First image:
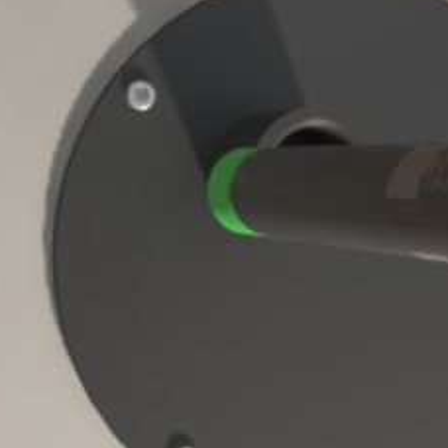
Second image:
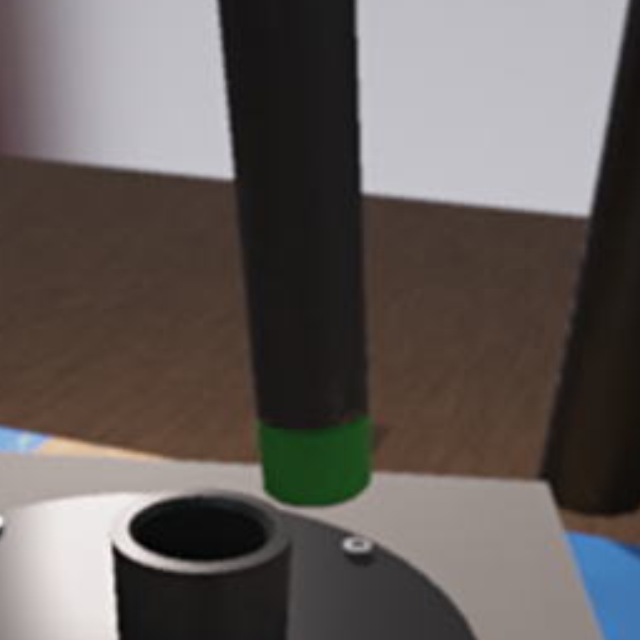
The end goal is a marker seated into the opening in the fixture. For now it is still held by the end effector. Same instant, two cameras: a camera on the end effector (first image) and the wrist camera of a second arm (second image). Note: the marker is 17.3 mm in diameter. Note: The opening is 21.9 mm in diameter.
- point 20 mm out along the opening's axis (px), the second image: [201, 408]
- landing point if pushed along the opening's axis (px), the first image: [235, 189]
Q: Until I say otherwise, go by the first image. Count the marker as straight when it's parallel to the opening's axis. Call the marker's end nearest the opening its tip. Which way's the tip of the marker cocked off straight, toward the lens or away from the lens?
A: Toward
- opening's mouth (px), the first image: [318, 176]
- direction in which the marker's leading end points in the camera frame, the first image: [-0.35, 0.00, 0.94]
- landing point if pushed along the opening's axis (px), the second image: [314, 532]
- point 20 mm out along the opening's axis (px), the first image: [351, 177]
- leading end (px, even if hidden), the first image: [245, 190]
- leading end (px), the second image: [317, 488]
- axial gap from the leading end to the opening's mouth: 7.8 mm
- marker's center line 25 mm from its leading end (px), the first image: [298, 193]
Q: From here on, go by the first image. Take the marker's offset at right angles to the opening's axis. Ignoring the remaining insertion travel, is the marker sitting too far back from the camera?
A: No.
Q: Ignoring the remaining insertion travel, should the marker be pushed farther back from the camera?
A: Yes.
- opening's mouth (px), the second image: [201, 527]
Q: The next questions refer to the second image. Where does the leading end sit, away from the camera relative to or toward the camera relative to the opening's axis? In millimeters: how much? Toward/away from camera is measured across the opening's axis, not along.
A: 0.6 mm toward
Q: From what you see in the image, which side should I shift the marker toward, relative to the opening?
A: The left
